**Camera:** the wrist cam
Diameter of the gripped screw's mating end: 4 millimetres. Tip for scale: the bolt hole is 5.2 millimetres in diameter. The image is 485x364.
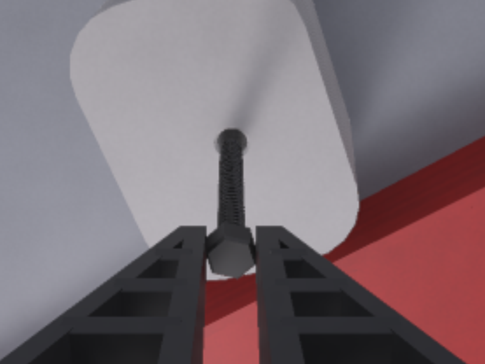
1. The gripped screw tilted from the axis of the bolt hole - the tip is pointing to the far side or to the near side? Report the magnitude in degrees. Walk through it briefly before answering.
Tip at (231,149)
30 mm back along its center line: (231,249)
If it were straight, that would be at (210,250)
The difference has a component of 4.6 px to the near side
At about 6.15 px/mm, that's 4.6 / 6.15 = 0.7 mm
Its rear end leans asin(0.7 / 30) = 1° that way, so its tip points to the far side
Answer: far side, 1°
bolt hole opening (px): (231,143)
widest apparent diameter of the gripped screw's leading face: 23 px
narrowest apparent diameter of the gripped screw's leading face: 20 px
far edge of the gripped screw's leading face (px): (229,159)
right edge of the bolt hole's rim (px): (246,146)
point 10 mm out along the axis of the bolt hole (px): (226,171)
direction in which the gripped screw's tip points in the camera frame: [0.00, -0.48, 0.88]
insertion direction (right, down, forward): [0.09, -0.49, 0.87]
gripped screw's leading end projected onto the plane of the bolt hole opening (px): (232,144)
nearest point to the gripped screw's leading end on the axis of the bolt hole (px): (230,148)
